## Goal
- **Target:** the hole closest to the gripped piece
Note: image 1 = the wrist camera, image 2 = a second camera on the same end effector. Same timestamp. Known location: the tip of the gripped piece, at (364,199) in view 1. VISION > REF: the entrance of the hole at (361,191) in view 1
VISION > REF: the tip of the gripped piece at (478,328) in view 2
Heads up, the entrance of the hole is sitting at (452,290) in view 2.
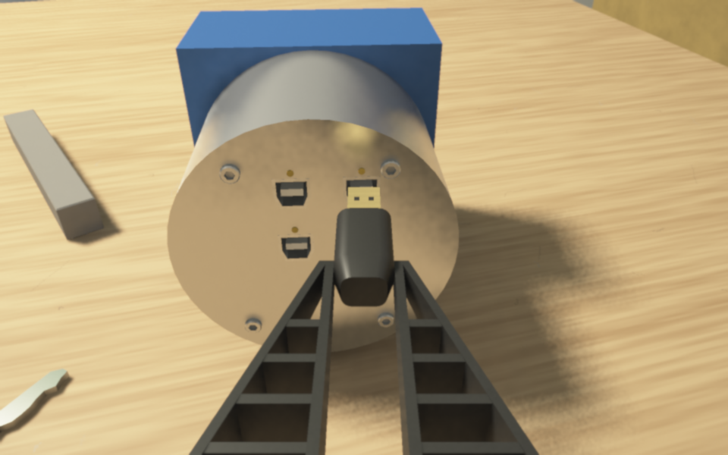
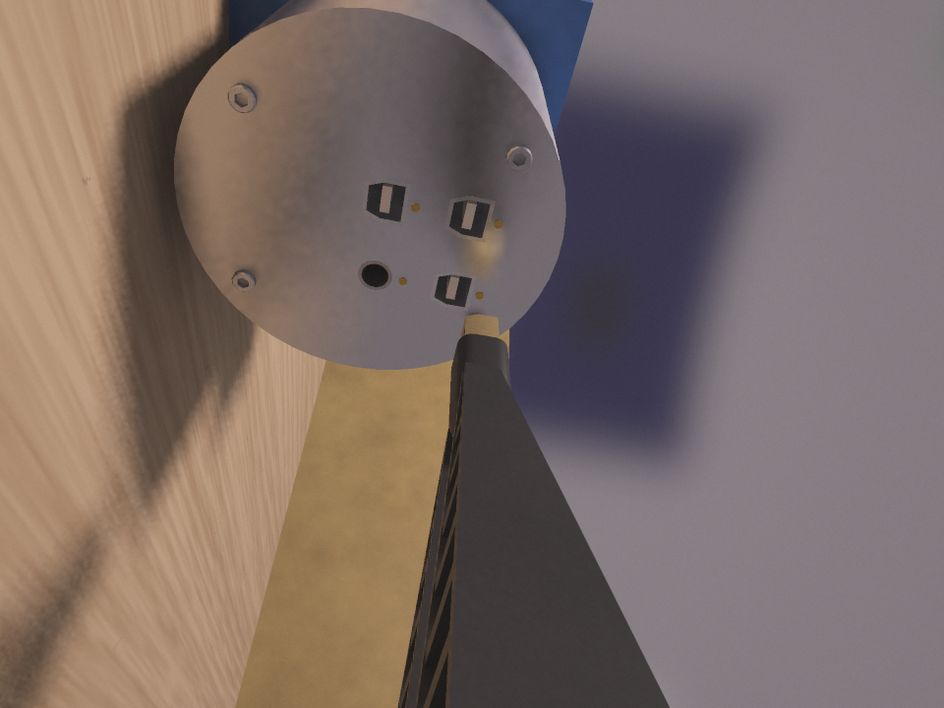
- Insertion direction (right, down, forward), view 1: [-0.06, -0.57, 0.82]
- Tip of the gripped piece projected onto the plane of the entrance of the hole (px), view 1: (360,171)
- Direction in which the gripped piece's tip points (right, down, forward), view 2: [0.00, -0.57, 0.82]
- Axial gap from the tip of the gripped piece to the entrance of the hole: 14 mm
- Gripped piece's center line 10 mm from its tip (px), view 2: (478,353)
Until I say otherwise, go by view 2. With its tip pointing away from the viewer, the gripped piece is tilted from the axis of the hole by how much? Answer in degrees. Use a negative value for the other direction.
+3
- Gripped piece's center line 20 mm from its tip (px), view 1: (364,245)
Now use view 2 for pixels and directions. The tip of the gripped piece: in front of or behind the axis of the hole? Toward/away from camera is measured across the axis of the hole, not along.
Behind
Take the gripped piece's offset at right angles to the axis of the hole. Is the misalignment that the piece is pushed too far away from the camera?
Yes
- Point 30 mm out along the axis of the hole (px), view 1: (368,256)
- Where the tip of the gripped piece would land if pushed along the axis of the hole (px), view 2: (478,294)
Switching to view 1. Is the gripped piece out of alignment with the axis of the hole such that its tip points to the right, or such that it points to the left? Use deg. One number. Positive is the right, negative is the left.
+4
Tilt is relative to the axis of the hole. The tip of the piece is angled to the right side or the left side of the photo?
It is angled to the right side.
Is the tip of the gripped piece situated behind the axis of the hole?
No
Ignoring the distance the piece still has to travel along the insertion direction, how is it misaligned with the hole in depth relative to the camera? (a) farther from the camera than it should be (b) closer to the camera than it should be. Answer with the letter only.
b
